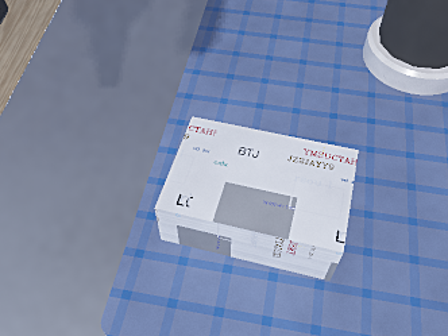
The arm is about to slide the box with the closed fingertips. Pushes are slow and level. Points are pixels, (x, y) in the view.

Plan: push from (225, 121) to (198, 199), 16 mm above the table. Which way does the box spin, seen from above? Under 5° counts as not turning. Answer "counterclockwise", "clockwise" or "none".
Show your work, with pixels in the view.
In the view, it goes mostly down.
The center of mass is at (258, 195).
The push's line passes left of the center of mass.
Pushing down, left of the center of mass, turns it counterclockwise.
Answer: counterclockwise
